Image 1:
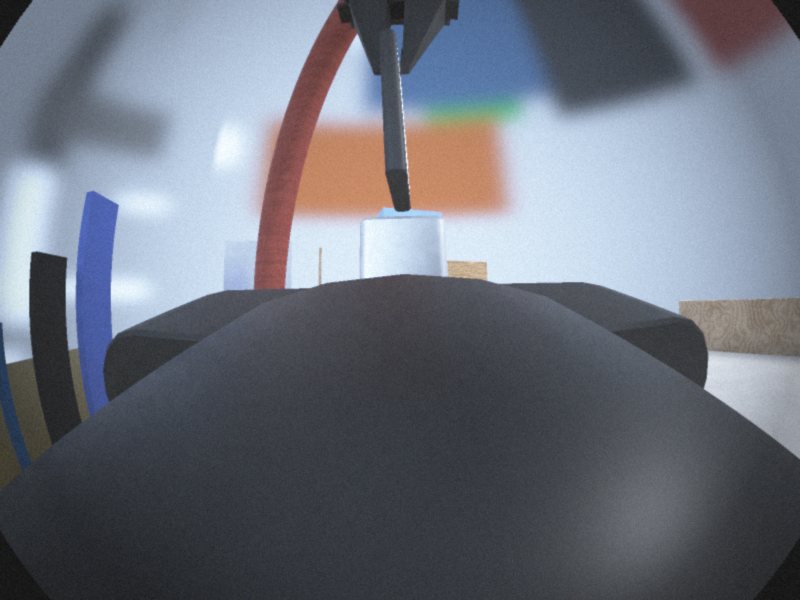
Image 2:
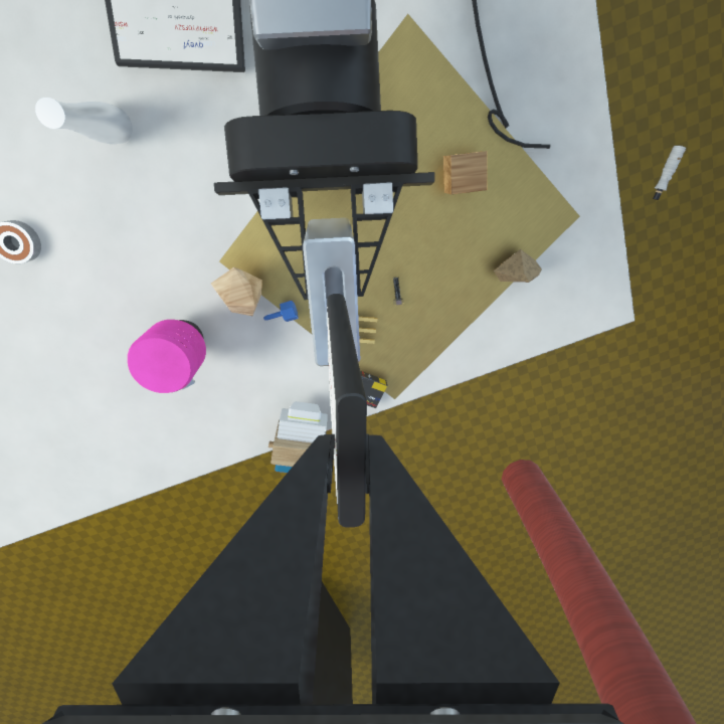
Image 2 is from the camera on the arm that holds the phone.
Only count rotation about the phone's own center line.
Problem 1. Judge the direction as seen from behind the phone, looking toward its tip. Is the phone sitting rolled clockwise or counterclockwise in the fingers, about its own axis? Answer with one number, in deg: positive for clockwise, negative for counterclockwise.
0

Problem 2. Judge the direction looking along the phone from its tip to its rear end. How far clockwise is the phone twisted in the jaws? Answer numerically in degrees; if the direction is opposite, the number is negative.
0

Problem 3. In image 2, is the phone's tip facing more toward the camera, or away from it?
away
